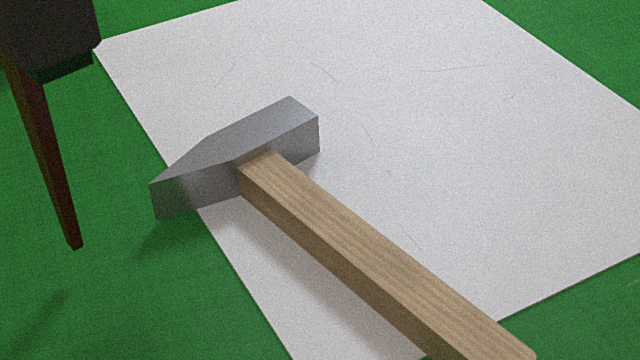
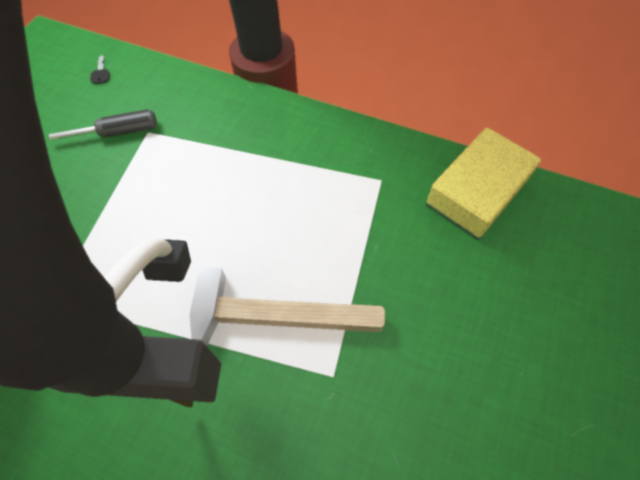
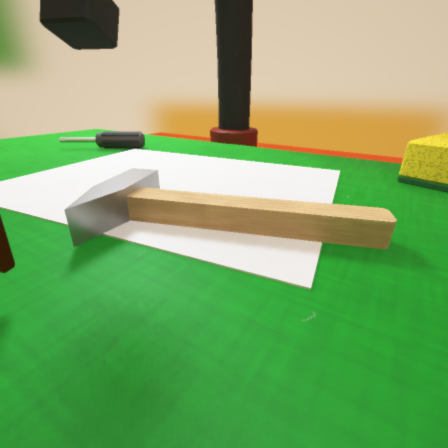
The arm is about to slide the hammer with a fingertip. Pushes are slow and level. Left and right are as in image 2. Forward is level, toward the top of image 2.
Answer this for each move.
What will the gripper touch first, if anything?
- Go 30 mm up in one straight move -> Nothing
